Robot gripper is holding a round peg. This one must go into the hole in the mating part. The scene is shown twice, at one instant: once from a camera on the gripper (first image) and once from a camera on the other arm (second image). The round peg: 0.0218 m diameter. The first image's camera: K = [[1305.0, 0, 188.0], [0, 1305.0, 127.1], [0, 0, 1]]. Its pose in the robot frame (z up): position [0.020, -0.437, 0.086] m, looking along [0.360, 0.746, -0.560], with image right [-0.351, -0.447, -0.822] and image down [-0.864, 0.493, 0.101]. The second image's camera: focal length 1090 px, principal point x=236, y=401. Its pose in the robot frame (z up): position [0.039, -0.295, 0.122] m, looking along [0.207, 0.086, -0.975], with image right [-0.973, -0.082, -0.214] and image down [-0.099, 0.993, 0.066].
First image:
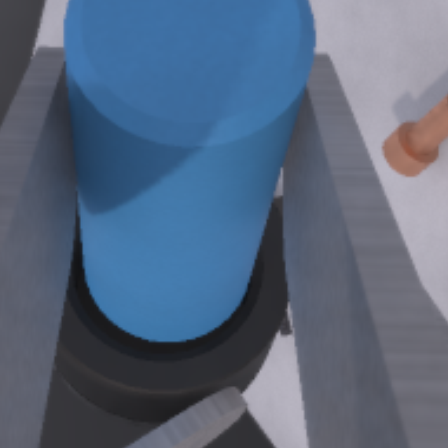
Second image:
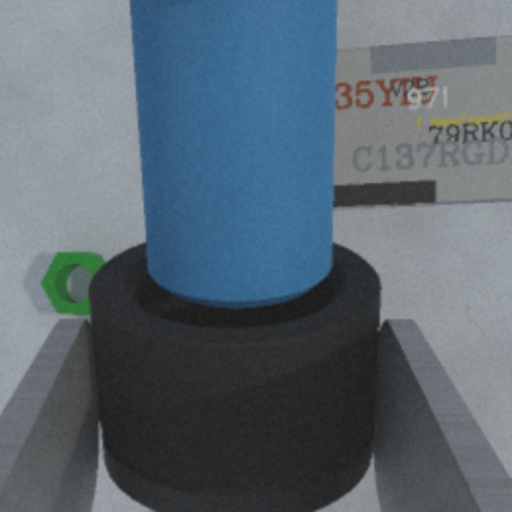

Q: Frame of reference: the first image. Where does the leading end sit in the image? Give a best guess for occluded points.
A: x=167, y=264
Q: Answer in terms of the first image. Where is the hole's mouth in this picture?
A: x=163, y=262
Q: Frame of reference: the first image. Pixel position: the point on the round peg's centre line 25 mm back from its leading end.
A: x=174, y=196
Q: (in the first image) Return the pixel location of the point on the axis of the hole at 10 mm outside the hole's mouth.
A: x=165, y=237
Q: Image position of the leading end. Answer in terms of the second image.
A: x=240, y=274
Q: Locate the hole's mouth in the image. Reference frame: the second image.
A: x=234, y=279
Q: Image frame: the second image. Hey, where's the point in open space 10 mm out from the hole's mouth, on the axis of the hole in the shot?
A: x=233, y=198
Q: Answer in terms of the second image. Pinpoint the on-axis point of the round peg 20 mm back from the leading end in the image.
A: x=236, y=106
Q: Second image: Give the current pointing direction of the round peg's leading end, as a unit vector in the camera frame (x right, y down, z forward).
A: [0.02, 0.87, 0.50]
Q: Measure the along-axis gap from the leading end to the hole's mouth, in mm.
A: 0
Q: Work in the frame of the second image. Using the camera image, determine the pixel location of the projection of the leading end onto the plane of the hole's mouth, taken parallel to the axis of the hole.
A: x=240, y=278
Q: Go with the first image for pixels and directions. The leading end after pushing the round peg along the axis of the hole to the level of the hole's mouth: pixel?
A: x=167, y=265
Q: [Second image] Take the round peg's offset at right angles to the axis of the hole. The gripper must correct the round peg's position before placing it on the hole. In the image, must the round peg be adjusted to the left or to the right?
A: To the left
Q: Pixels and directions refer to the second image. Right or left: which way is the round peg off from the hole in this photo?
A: It's off to the right.
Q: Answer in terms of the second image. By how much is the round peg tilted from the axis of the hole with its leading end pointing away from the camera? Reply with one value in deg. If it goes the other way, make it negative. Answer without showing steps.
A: 0
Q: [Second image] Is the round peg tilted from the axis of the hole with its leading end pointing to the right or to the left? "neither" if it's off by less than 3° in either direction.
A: neither
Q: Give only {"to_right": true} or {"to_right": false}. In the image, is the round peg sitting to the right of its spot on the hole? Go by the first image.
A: {"to_right": true}
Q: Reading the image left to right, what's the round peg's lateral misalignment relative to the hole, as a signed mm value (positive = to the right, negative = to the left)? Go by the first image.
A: +1 mm
